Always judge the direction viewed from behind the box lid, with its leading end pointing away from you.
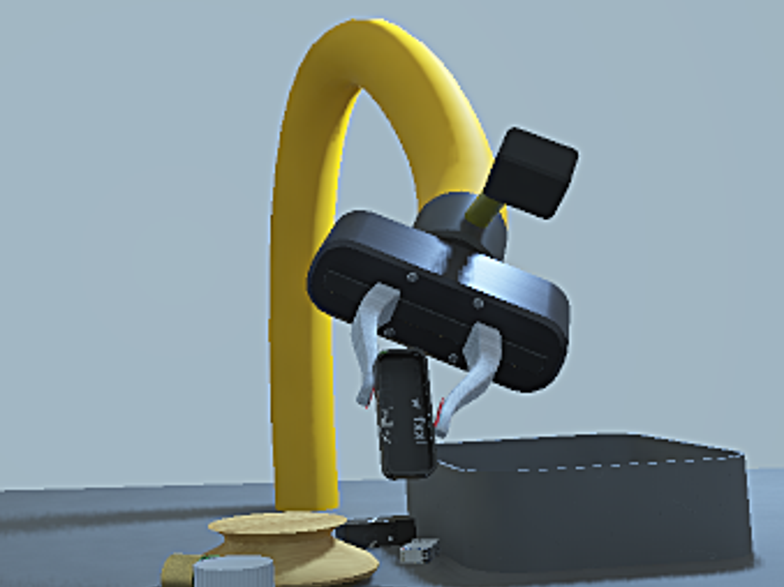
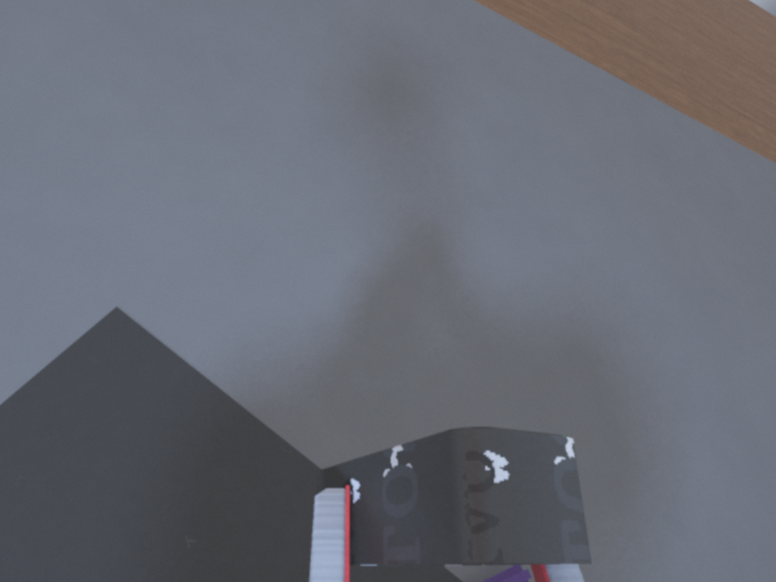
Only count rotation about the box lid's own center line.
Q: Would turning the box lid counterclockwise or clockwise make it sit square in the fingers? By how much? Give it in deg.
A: 26.5° counterclockwise

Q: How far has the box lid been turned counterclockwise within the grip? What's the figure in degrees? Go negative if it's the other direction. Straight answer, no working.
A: -26.5
